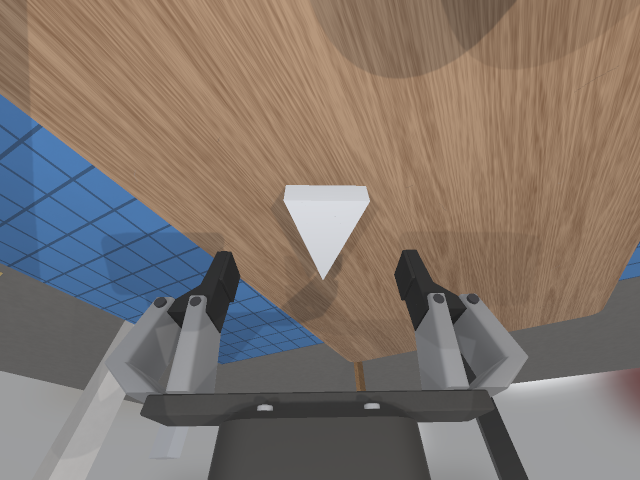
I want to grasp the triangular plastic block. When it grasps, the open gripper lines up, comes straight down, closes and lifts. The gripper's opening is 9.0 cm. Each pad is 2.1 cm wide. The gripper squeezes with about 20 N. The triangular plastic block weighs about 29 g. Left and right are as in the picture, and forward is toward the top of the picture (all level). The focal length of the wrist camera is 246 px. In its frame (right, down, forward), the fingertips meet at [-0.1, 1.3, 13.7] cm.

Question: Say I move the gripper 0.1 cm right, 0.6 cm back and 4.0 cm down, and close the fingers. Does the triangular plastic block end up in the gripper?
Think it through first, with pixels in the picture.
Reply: Open fingertips: [252, 224] and [382, 223]
Their height above the table: 0.6 cm
Way in: clear.
The fingers overlap it by 1.1 cm from their tips.
Width at the pads: 3.9 cm
Once gripped, the pads press on it about 20° from head-on.
Weight: about 29 g
Center of mass: [325, 225], 0.1 cm horizontally from the middle of where it's gripped
The pads can hold that.
Answer: Yes.

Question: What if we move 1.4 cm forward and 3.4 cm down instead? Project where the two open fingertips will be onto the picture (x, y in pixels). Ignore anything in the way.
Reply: [243, 206] and [390, 205]

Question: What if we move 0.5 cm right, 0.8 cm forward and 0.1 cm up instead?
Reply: [241, 255] and [410, 254]

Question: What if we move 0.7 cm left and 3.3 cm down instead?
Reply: [237, 224] and [375, 223]

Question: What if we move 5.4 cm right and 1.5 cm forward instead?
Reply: [334, 244] and [506, 243]

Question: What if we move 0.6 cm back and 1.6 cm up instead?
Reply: [232, 294] and [402, 292]

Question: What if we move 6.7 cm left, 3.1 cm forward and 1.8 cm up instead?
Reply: [47, 251] and [264, 249]
